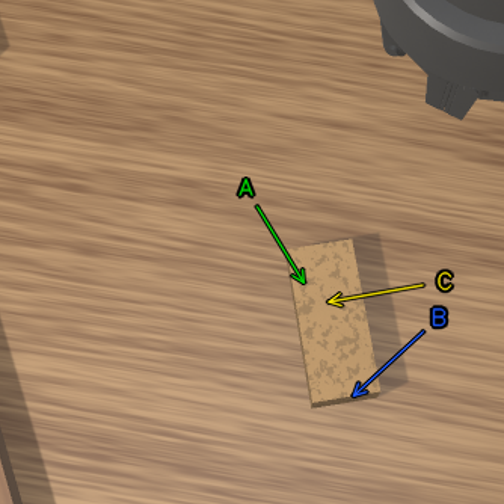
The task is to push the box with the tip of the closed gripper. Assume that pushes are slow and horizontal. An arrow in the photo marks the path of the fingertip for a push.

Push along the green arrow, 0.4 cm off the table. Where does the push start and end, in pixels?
From (257, 206) to (303, 282)

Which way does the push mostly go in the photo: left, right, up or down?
down

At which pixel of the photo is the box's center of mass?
(331, 323)

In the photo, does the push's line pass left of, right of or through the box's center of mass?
Through it

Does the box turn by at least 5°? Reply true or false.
false
